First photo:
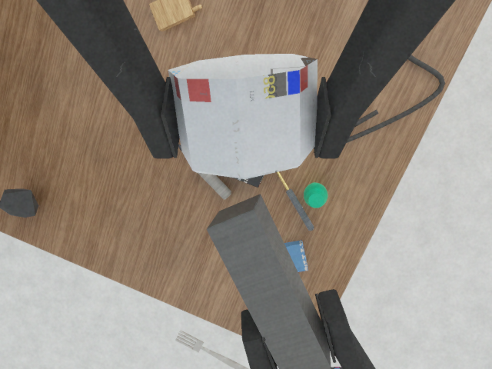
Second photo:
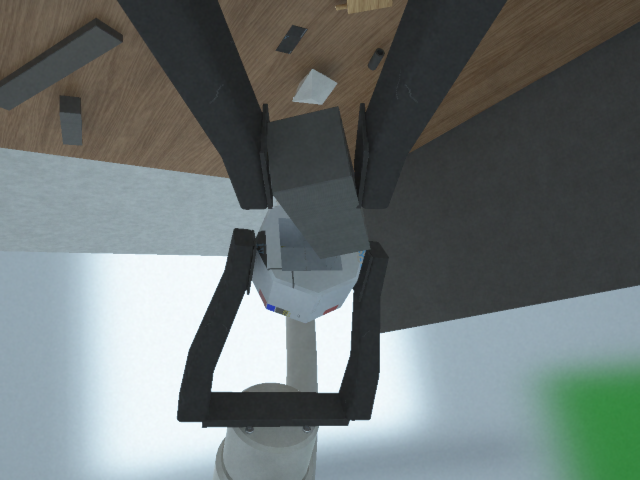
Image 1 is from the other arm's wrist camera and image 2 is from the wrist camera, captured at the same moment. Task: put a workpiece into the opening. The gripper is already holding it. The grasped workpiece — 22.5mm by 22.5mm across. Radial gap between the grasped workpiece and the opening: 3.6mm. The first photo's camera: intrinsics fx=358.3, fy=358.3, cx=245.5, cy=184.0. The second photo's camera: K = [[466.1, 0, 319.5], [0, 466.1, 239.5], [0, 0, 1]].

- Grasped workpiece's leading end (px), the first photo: [234, 210]
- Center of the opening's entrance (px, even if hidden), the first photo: [251, 151]
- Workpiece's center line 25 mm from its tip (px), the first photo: [258, 258]
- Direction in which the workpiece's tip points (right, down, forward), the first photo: [-0.43, -0.89, -0.17]
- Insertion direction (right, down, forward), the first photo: [-0.08, -0.89, -0.45]
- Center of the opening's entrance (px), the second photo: [309, 243]
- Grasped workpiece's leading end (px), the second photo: [341, 230]
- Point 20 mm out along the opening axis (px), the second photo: [317, 222]
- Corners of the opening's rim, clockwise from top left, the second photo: [278, 218], [335, 219], [342, 270], [282, 270]
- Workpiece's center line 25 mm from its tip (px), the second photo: [333, 212]
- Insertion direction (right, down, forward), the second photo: [-0.20, 0.51, 0.84]
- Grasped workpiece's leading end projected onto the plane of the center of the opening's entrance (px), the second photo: [329, 256]
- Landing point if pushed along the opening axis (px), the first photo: [229, 159]
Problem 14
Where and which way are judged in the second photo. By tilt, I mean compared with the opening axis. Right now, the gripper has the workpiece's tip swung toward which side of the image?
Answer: Right
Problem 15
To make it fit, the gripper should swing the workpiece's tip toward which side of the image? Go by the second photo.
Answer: Left
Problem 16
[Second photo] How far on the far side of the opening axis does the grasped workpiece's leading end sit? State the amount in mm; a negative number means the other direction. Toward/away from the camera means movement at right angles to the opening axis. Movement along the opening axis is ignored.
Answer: -2.7
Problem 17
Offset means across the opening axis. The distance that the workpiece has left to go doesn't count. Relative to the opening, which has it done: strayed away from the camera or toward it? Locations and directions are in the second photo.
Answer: toward
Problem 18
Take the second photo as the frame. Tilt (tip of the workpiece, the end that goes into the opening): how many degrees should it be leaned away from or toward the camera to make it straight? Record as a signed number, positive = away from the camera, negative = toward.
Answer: -22°
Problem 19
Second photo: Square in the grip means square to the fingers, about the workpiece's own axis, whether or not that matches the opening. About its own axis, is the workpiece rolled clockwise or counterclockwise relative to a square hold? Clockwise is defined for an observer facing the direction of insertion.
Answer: Counterclockwise
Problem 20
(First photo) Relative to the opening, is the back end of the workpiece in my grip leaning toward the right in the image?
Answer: Yes
